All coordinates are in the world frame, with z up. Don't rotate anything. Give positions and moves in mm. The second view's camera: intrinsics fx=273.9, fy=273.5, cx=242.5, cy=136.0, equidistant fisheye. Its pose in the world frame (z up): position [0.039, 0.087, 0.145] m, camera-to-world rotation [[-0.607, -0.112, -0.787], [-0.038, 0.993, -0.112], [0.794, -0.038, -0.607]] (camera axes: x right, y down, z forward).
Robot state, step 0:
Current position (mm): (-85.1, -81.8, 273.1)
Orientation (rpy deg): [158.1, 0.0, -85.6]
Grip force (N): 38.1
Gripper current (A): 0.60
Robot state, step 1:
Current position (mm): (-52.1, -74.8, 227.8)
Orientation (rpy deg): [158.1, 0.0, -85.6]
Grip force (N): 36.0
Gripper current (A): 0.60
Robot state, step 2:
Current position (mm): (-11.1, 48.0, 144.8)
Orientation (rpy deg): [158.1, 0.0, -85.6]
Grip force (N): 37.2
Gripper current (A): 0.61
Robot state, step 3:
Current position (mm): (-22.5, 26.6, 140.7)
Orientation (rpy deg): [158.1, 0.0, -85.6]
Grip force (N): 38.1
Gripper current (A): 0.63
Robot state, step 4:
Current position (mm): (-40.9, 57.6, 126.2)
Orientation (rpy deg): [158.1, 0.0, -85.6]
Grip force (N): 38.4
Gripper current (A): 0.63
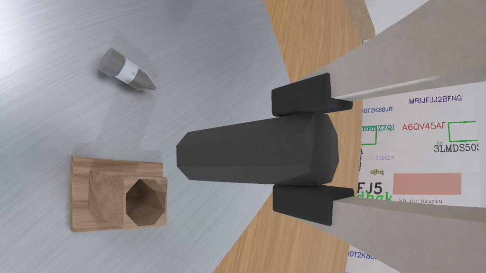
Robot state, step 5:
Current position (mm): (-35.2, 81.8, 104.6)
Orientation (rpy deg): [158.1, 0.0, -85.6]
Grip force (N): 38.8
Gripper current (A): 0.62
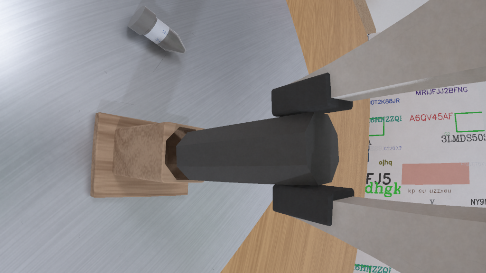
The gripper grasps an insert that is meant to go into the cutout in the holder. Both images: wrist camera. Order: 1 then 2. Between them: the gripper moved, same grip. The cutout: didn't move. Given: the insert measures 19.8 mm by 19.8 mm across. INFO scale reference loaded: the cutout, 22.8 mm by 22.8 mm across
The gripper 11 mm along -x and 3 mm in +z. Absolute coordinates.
(-46.2, 81.8, 107.6)
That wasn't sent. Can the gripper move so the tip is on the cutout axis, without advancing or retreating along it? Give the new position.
(-34.7, 81.1, 104.6)
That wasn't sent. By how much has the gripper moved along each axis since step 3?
(-12.7, 55.2, -36.1)
